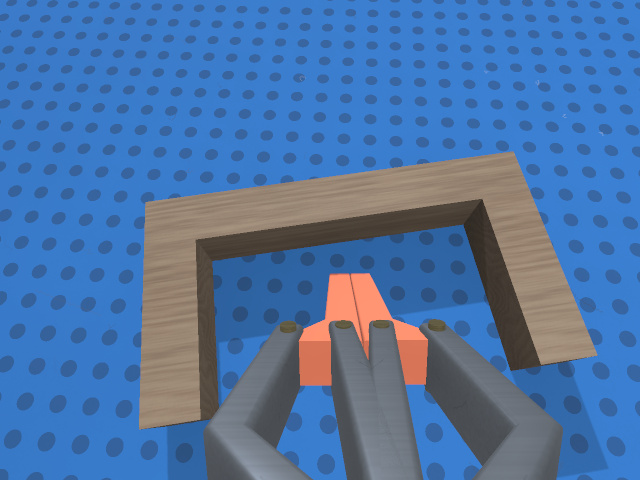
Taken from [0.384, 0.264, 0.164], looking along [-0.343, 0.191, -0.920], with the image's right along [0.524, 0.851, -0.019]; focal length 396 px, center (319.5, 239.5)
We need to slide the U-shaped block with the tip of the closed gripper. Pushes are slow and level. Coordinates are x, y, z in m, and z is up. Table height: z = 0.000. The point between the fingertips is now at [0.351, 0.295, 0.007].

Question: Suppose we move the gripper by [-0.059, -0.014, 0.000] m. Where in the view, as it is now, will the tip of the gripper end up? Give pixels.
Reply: [253, 196]

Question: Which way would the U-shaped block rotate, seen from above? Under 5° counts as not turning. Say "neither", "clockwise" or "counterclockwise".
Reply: clockwise
